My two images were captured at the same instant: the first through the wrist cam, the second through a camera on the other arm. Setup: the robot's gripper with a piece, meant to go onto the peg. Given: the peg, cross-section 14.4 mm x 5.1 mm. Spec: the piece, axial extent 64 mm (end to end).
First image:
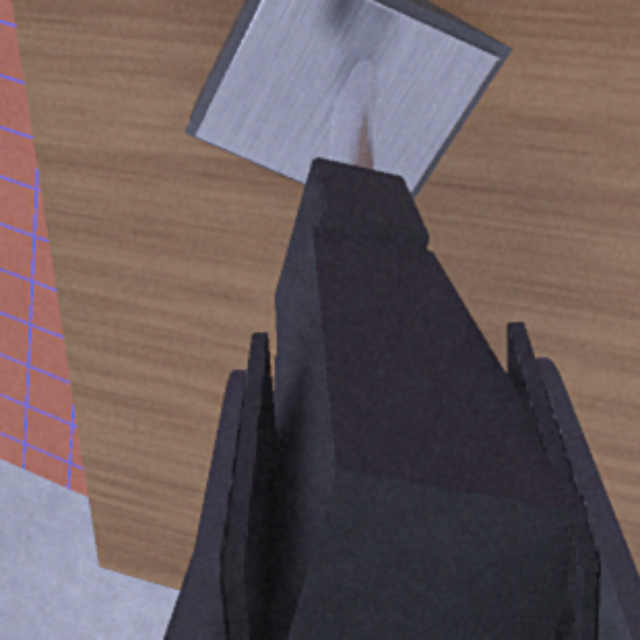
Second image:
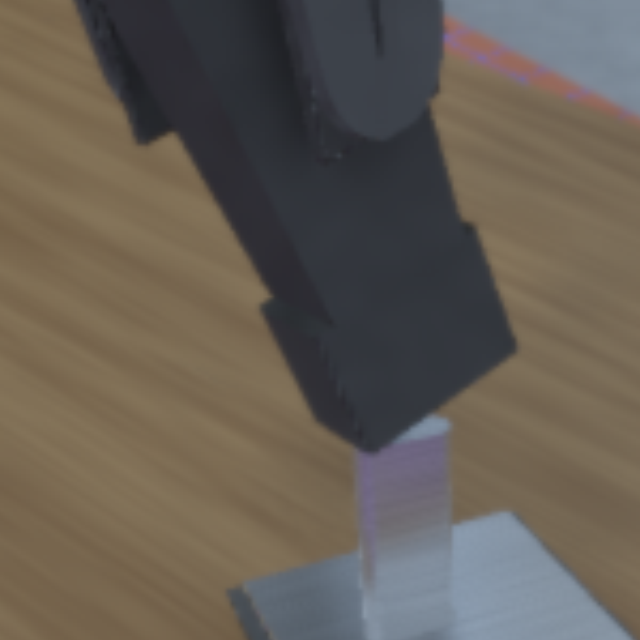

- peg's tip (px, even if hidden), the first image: [347, 199]
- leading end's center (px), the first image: [339, 237]
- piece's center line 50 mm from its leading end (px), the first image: [394, 488]
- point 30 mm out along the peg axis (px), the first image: [334, 356]
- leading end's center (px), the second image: [415, 386]
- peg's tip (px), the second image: [400, 433]
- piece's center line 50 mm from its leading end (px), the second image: [258, 17]
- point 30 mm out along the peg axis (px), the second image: [391, 216]
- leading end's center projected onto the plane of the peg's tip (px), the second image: [416, 428]
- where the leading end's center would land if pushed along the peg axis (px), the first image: [342, 209]
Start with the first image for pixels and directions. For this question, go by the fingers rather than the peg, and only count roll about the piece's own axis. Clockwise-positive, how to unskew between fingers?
-18°
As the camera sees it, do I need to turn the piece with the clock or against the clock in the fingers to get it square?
against
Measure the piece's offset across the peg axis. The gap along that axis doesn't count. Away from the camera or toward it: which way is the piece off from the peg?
away
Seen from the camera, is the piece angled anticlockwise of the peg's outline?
Yes
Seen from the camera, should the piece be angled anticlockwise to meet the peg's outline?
No
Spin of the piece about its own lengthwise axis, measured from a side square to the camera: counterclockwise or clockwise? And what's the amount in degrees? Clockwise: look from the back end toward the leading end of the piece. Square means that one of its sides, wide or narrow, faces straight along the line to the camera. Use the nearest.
clockwise, 27°
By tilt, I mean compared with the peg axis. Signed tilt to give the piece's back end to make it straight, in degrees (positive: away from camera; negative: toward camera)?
+17°
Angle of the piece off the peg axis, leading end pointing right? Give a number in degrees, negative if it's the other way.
-9
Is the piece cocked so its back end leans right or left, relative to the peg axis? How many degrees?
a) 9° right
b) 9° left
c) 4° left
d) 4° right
a
